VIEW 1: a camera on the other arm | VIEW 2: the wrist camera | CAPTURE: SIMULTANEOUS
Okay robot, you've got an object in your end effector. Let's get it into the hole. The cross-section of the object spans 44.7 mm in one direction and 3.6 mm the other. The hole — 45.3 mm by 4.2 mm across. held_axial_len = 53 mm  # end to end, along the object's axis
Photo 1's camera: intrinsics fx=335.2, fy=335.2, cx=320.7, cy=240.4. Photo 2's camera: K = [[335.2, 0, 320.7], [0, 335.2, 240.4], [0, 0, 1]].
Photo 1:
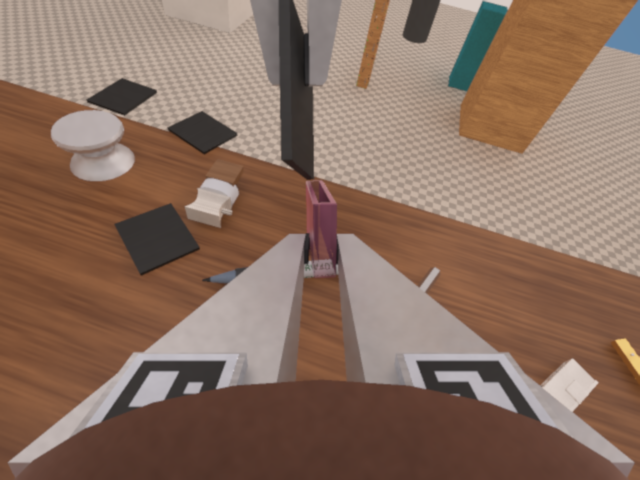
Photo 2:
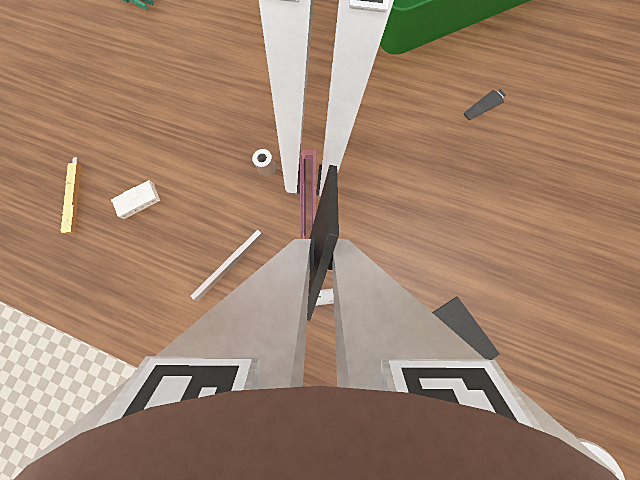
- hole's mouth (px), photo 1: (318, 190)
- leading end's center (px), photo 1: (300, 171)
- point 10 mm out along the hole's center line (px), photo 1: (318, 164)
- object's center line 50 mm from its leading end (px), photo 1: (298, 39)
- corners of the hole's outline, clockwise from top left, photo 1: (310, 181), (319, 181), (330, 202), (318, 202)
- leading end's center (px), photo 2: (321, 206)
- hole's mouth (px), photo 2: (308, 204)
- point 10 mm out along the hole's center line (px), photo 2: (307, 209)
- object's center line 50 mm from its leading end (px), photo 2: (318, 275)
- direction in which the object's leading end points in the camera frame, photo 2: [0.03, -0.61, 0.79]
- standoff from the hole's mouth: 7.5 mm
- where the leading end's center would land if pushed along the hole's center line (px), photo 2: (321, 202)
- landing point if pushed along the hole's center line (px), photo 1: (300, 191)
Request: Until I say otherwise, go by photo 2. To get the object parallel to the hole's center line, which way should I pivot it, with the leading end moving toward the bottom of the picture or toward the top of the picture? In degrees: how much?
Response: down, 16.8°
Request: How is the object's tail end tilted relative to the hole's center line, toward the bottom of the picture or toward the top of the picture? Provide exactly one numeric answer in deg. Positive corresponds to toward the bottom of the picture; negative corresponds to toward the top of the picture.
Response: 16.8
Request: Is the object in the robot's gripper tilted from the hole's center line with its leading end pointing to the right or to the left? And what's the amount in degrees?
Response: right, 1.3°
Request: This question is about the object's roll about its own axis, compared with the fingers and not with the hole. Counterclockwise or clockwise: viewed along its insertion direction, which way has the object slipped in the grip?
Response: It has slipped clockwise in the grip.
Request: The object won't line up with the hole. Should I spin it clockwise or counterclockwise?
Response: Spin it 13.2° counterclockwise.
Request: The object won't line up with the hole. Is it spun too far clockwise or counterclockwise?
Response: It's spun 13.2° too far clockwise.
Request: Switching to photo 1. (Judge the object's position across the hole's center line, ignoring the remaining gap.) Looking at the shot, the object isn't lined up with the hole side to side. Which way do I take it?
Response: Right
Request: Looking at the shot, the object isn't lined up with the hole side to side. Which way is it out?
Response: Left
